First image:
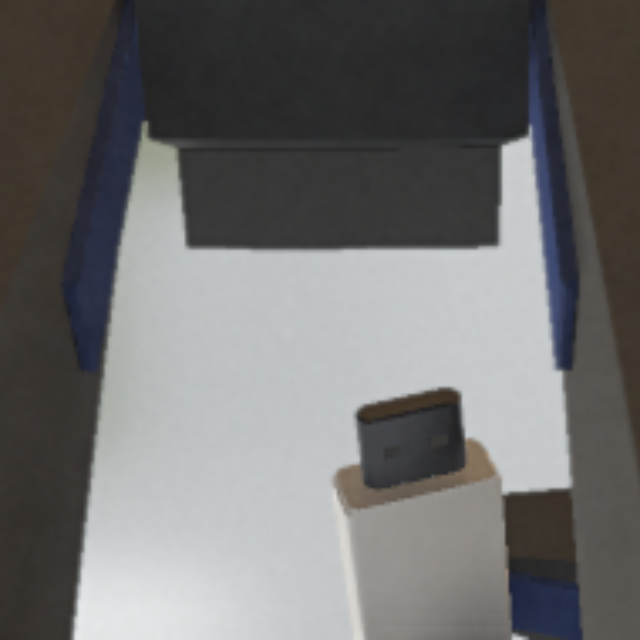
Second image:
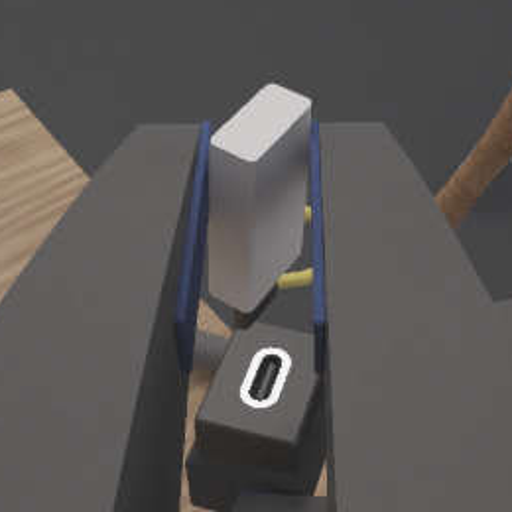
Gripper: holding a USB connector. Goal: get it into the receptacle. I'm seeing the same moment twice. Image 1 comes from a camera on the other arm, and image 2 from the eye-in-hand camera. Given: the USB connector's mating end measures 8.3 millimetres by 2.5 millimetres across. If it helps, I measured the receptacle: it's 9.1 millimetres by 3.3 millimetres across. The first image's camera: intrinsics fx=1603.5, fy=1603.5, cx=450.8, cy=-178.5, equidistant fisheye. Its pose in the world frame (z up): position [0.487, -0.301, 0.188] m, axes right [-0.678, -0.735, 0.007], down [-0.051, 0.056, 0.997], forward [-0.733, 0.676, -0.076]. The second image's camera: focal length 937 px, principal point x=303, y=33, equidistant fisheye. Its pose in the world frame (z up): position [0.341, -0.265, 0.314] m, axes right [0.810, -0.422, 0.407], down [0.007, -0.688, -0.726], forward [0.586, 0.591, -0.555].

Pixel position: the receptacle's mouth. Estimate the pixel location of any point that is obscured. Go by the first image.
x=346, y=193

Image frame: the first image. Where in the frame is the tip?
x=407, y=402

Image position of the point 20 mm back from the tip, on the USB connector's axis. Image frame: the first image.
x=427, y=591

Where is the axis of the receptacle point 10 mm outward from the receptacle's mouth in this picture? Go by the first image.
x=350, y=307

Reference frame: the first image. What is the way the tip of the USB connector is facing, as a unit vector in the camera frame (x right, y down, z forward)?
[-0.07, -0.96, -0.28]

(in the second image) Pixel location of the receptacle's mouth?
x=265, y=377

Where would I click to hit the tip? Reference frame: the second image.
x=254, y=308

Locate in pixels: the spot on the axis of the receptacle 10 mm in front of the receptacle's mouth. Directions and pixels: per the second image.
x=265, y=332

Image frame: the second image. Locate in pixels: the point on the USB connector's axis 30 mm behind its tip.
x=261, y=132

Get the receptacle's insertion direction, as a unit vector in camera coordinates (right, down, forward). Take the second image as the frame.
[-0.02, 0.86, 0.52]

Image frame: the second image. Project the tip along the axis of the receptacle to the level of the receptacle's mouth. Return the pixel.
x=257, y=398

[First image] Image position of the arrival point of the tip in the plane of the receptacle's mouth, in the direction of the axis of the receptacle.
x=403, y=192

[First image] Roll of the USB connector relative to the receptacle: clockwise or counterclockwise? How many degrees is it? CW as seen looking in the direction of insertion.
clockwise, 16°

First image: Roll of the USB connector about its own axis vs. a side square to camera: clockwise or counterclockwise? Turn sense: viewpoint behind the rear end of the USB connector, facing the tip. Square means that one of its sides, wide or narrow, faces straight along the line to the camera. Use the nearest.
clockwise

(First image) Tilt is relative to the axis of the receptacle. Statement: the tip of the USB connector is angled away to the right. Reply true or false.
false

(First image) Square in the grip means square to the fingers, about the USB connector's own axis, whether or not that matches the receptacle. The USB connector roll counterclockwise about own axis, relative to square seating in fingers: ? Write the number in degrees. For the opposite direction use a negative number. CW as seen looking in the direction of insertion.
-31

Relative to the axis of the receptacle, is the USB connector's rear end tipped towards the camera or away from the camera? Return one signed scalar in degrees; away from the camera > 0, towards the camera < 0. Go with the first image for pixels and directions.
-4

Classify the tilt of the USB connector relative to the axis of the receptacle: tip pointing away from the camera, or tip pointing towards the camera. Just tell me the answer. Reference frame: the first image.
away

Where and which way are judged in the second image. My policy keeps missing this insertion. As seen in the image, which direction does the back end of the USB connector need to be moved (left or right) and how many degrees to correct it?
Left, 2 degrees

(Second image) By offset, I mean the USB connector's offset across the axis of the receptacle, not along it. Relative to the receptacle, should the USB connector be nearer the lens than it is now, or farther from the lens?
Farther
